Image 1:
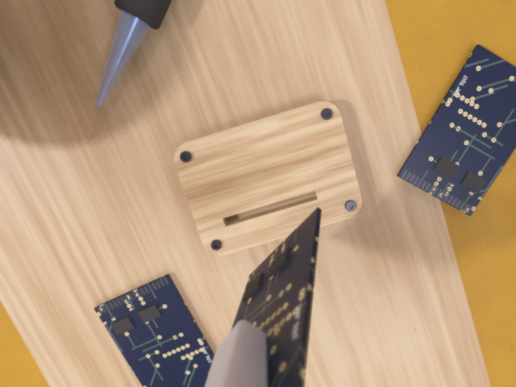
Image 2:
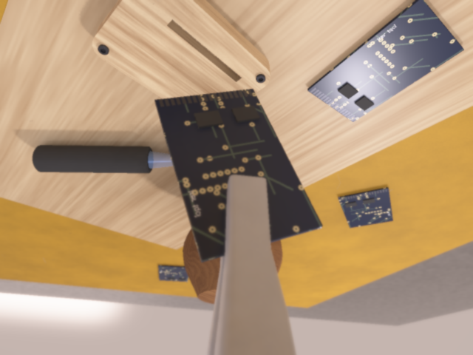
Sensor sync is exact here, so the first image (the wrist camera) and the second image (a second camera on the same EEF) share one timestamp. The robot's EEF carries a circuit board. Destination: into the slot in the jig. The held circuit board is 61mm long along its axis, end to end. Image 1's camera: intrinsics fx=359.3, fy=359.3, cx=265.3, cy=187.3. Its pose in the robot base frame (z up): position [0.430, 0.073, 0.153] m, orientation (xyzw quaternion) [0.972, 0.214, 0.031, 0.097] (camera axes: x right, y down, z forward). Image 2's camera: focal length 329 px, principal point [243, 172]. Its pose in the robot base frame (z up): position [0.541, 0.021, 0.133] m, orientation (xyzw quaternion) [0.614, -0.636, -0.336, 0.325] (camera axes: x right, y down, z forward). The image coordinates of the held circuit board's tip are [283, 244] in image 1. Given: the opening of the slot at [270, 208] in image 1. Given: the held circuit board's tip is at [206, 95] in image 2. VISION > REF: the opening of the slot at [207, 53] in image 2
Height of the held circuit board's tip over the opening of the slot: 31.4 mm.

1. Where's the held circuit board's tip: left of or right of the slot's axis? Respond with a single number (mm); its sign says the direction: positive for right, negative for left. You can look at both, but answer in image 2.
1.1

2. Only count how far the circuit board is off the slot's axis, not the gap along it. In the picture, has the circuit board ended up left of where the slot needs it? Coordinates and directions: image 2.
No

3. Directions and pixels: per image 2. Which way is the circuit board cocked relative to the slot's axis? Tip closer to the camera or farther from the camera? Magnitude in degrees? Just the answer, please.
0°
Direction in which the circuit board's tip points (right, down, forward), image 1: [0.19, -0.46, 0.87]

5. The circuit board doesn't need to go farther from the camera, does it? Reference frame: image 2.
Yes, it does.

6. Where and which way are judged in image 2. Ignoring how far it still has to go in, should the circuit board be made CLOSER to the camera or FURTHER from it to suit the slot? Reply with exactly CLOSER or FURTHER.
FURTHER
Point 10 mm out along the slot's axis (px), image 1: [270, 215]

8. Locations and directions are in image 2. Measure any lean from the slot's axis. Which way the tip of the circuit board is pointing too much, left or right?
It points too much to the left.
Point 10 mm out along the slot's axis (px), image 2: [205, 68]
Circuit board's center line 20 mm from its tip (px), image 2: [222, 135]
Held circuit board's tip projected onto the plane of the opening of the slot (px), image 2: [210, 44]
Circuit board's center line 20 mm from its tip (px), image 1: [272, 286]
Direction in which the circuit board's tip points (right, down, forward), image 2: [-0.34, -0.81, 0.48]
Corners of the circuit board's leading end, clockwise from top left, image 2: [154, 99], [252, 88], [251, 91], [154, 102]

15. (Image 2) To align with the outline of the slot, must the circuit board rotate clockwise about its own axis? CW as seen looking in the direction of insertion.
Yes
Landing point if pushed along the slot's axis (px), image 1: [278, 217]
